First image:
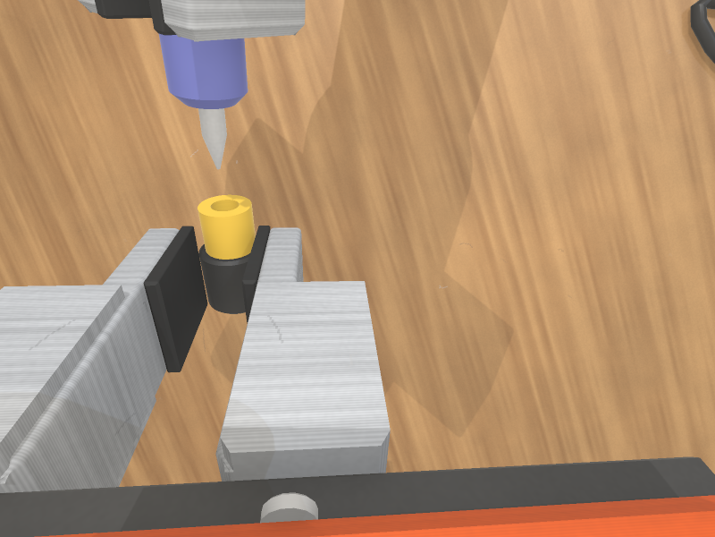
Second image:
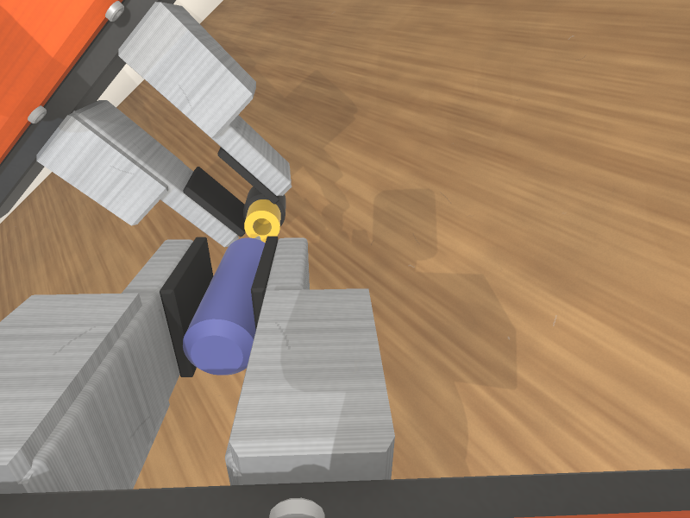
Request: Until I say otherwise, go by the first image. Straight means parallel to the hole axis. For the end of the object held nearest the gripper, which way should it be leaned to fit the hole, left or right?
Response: left
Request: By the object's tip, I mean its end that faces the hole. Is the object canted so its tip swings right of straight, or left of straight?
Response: Left
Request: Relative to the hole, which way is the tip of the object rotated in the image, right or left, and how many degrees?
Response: Left, 1.8 degrees
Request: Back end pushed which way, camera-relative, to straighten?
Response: Away from the camera.
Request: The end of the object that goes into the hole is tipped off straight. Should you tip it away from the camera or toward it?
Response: toward
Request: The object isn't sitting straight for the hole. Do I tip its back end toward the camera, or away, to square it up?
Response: Away
